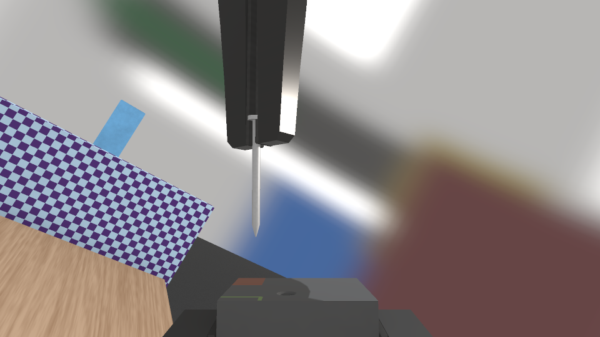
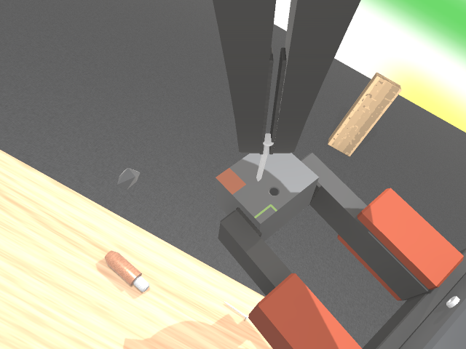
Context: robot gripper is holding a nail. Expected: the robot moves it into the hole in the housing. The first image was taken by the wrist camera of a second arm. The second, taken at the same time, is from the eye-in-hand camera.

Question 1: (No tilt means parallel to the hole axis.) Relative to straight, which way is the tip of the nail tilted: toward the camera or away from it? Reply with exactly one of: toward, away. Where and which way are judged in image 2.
away

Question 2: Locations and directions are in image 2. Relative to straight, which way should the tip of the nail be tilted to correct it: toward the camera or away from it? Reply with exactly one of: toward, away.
toward

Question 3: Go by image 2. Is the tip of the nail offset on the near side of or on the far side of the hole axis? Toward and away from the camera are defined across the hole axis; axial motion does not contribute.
near side

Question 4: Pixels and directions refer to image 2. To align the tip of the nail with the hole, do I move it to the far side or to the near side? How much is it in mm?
4 mm to the far side

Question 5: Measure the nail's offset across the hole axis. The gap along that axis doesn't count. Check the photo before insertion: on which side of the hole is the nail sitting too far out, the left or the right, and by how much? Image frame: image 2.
The left, 7 mm

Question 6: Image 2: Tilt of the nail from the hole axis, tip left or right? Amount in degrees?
4 degrees left

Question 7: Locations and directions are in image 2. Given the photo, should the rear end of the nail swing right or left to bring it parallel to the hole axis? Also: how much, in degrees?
4 degrees left
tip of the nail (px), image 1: [255, 236]
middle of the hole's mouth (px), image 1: [286, 293]
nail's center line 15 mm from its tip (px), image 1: [256, 174]
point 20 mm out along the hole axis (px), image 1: [287, 206]
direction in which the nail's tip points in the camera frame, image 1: [0.00, 1.00, -0.03]
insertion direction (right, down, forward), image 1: [0.00, 0.99, -0.12]
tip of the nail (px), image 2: [258, 181]
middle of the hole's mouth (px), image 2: [274, 191]
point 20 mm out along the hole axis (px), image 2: [278, 164]
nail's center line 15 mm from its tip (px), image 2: [262, 161]
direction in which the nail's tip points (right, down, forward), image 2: [-0.06, 0.48, 0.88]
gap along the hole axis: 13 mm
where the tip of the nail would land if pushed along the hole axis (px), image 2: [256, 197]
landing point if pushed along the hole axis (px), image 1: [255, 291]

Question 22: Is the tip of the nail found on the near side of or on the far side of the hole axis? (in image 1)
far side
